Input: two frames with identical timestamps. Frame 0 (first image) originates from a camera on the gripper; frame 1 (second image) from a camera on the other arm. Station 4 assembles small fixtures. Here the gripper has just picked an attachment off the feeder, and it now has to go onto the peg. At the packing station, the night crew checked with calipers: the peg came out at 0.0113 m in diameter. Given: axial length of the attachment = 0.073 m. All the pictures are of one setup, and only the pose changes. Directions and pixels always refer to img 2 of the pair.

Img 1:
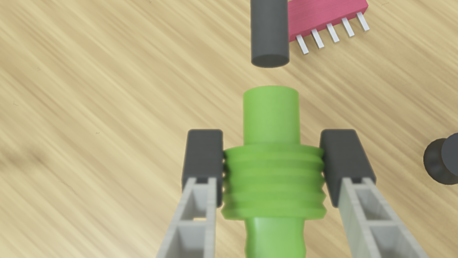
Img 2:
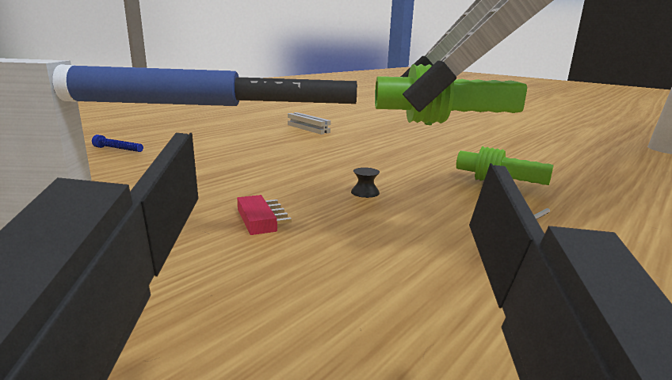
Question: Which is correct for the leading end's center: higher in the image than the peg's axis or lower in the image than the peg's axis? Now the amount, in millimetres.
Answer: higher, 0.2 mm

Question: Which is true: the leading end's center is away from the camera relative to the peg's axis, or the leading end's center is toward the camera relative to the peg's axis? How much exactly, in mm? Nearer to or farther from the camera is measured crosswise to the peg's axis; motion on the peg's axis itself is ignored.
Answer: toward, 0.1 mm

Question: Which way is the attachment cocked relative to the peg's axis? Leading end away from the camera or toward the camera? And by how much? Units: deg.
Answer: 0.0°

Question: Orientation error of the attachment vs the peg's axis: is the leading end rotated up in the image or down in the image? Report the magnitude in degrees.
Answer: down, 0.2°
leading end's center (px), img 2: (376, 92)
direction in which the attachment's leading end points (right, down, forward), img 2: [-1.00, -0.02, -0.02]

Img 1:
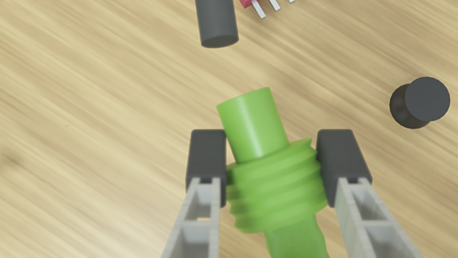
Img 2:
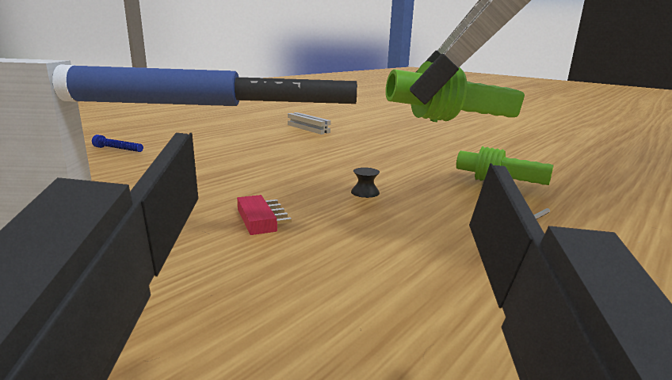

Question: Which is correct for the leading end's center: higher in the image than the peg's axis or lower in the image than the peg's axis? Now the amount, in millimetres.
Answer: higher, 4.1 mm

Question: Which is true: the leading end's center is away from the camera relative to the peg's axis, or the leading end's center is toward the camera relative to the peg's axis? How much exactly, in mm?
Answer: away, 3.4 mm

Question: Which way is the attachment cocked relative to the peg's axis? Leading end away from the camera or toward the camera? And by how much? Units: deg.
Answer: toward, 12.4°

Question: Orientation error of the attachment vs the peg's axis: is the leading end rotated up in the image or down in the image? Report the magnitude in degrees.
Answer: up, 5.7°
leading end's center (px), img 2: (391, 85)
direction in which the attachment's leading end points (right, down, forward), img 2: [-0.96, -0.07, -0.26]

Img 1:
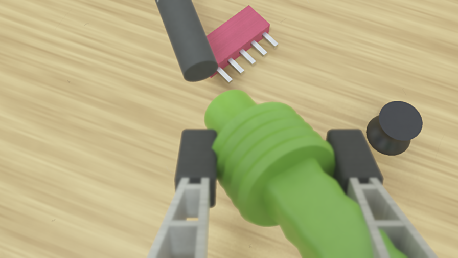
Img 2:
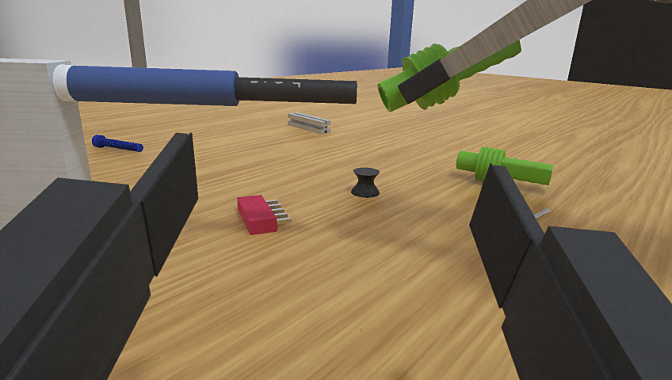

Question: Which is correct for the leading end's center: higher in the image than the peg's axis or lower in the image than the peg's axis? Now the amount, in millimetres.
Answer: lower, 2.2 mm

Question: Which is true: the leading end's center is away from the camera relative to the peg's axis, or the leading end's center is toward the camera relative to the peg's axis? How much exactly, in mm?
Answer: away, 3.9 mm

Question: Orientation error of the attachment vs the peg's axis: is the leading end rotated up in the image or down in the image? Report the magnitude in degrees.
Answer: down, 25.7°
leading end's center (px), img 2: (383, 97)
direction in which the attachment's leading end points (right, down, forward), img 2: [-0.91, 0.42, -0.01]
